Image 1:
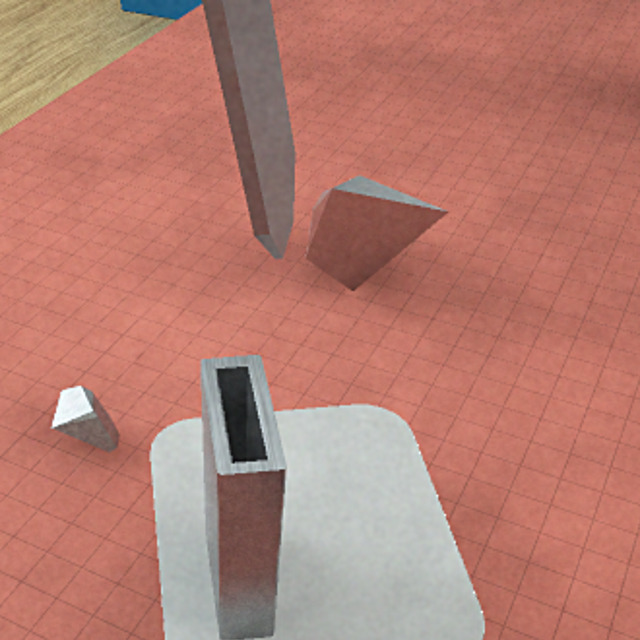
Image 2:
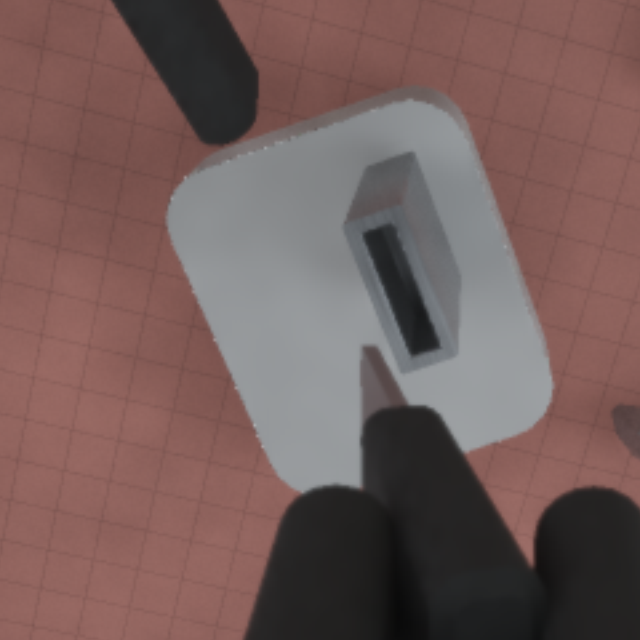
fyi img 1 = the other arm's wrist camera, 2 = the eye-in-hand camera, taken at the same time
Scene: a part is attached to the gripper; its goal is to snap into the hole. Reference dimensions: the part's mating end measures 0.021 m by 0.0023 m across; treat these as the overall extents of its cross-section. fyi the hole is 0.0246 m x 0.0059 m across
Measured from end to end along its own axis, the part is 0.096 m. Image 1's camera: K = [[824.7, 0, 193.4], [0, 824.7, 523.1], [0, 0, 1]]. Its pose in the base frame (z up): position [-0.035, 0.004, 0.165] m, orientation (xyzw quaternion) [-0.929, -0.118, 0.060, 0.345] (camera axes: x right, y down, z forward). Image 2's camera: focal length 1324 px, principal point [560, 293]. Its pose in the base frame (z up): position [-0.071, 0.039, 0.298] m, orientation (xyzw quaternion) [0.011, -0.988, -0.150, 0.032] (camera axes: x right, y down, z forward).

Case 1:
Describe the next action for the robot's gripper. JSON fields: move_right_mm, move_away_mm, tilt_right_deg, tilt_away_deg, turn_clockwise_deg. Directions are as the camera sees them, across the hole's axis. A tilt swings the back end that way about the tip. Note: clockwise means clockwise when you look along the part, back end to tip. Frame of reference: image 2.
{"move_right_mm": 2.6, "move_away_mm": -9.9, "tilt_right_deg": -11, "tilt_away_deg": 7, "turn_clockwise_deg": -20}
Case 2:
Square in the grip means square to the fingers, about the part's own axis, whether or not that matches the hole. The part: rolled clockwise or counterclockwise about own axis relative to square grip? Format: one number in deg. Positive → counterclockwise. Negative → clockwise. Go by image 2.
1
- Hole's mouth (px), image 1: [240, 410]
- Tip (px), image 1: [284, 240]
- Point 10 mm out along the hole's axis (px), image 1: [241, 364]
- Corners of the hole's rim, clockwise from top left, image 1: [216, 367], [248, 364], [268, 458], [232, 461]
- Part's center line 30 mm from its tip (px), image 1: [245, 33]
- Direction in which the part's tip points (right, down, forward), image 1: [0.25, 0.61, 0.75]
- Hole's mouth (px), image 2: [401, 291]
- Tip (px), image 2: [364, 396]
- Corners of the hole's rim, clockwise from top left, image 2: [361, 234], [392, 223], [440, 347], [410, 357]
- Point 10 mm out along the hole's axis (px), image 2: [398, 308]
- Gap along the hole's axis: 27.5 mm
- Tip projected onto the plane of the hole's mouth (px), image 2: [376, 339]
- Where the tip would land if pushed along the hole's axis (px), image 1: [276, 380]
